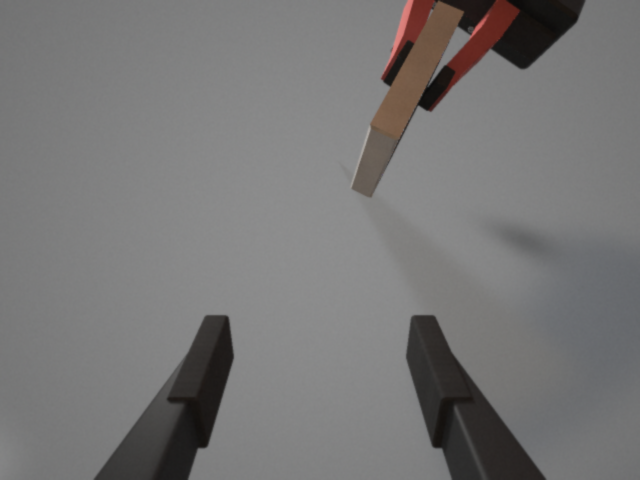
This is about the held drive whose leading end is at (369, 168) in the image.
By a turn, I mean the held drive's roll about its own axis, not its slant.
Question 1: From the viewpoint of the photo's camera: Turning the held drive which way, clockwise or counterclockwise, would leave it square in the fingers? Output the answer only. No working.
Clockwise
